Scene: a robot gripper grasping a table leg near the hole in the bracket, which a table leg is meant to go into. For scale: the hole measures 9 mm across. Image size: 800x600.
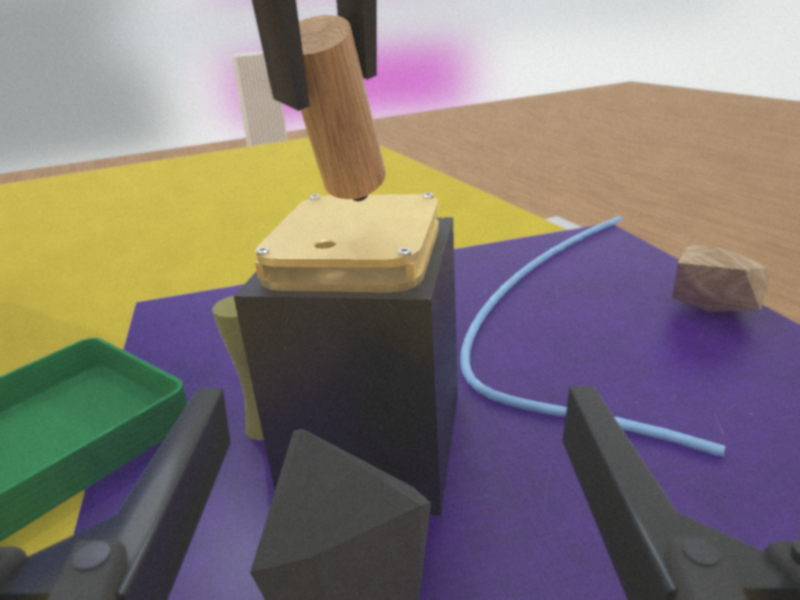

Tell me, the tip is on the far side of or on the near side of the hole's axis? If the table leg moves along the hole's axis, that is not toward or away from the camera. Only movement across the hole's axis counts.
Far side
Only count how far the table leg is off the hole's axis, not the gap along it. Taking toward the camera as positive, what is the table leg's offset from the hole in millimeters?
-20.9 mm
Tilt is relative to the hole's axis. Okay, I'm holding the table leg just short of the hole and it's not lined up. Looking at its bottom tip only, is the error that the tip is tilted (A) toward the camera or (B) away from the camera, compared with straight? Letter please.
B
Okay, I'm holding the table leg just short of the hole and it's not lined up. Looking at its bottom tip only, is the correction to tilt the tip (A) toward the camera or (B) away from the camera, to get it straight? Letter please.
A
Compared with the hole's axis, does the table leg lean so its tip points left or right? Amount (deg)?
Right, 9°
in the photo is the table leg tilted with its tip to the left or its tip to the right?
right
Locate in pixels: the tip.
[359, 195]
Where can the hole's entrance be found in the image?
[325, 244]
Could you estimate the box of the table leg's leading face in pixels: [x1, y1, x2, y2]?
[351, 189, 368, 202]
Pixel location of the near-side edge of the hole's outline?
[325, 248]
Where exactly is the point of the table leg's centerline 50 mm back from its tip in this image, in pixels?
[331, 95]
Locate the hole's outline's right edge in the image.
[336, 242]
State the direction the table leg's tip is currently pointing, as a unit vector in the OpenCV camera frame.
[0.16, 0.61, 0.78]
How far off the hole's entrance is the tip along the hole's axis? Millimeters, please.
12.4 mm
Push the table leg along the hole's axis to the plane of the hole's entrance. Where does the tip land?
[362, 223]
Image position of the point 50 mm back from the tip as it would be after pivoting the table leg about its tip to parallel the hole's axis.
[347, 73]
